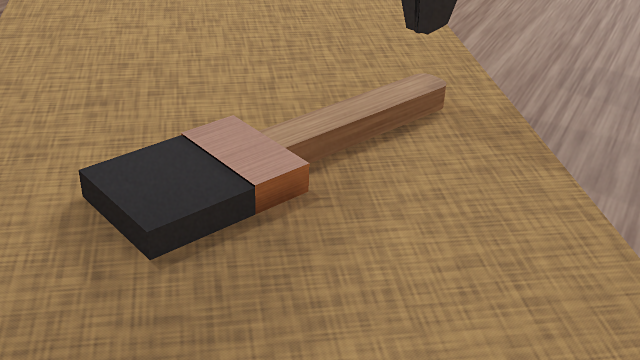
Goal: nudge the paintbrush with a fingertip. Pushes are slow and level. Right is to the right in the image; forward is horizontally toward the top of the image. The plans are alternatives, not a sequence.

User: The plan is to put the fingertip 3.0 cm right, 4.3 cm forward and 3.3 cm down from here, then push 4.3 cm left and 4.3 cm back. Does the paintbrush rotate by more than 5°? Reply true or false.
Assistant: false

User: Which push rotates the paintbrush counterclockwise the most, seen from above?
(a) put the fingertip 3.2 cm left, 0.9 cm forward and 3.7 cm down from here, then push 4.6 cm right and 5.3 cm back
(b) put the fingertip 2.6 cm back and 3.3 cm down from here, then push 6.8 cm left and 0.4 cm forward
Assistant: (b)

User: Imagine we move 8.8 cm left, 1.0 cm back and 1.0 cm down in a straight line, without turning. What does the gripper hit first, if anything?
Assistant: Nothing

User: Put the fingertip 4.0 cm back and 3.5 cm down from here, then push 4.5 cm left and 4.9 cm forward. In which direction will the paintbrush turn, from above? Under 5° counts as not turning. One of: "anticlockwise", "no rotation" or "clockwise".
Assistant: anticlockwise

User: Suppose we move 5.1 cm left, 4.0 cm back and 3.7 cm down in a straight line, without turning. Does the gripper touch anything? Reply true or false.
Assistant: true

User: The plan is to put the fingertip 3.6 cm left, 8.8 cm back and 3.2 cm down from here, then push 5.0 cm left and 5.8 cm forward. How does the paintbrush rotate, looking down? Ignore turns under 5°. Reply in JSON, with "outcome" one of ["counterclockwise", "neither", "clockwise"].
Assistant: {"outcome": "counterclockwise"}

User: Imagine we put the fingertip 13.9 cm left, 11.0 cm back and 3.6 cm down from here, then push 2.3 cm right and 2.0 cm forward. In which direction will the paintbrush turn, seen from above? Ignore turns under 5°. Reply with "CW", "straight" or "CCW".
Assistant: straight

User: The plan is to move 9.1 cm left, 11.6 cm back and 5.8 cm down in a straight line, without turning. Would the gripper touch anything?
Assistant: Yes

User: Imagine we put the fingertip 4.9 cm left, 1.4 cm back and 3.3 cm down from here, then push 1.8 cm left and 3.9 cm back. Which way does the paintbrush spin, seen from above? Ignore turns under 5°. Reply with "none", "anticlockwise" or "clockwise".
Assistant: clockwise
